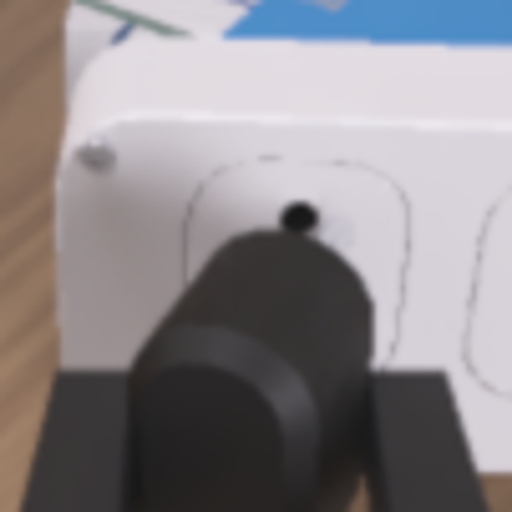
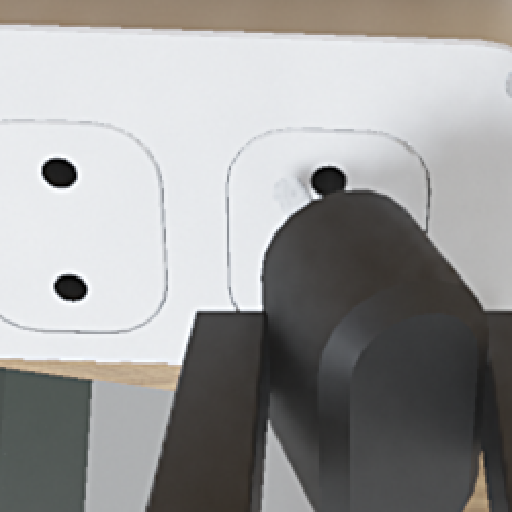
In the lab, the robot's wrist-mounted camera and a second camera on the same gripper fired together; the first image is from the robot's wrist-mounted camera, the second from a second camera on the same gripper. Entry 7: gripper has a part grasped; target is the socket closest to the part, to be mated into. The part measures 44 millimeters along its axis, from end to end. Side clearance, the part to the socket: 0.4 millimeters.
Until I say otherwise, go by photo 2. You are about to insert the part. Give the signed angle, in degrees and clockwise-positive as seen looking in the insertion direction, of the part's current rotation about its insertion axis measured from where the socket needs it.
-2°
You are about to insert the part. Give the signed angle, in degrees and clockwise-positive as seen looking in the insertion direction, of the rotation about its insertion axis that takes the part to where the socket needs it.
+2°
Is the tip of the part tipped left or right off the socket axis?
Left
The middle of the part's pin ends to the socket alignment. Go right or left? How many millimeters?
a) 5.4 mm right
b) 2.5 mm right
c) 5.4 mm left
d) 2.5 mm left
a
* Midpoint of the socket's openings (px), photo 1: (294, 282)
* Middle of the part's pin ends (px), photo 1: (337, 294)
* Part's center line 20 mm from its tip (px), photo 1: (286, 378)
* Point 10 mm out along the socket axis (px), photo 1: (297, 325)
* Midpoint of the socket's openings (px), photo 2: (327, 240)
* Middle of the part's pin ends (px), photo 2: (288, 247)
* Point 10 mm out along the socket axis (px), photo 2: (326, 279)
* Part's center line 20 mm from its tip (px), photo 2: (338, 325)
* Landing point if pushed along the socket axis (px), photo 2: (289, 238)
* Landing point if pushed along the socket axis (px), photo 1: (336, 284)
